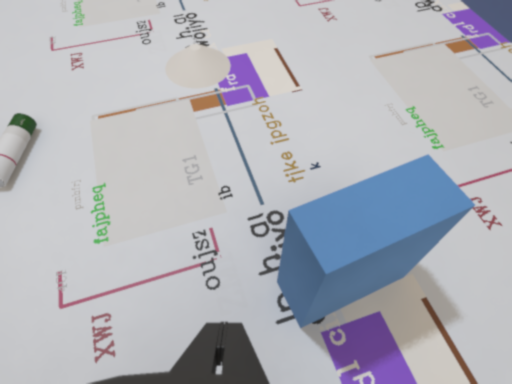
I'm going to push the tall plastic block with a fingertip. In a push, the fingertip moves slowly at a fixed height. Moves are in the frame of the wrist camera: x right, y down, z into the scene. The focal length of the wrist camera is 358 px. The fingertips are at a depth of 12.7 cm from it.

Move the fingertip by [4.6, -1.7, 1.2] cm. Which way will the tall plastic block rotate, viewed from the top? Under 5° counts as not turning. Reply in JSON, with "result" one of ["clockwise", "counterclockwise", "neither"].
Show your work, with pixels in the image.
The push goes from [224, 330] to [345, 274].
In the image, it goes mostly right.
The center of mass is at [357, 250]. Projected to the push's height, it's at [365, 237].
The push's line passes below the center of mass.
Pushing right, below the center of mass, turns it counterclockwise.
Answer: {"result": "counterclockwise"}

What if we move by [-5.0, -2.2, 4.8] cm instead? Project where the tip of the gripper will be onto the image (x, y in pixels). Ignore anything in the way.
[131, 247]

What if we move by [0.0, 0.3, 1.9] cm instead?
[228, 319]

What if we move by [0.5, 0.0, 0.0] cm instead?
[237, 330]

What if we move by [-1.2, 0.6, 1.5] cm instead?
[196, 330]
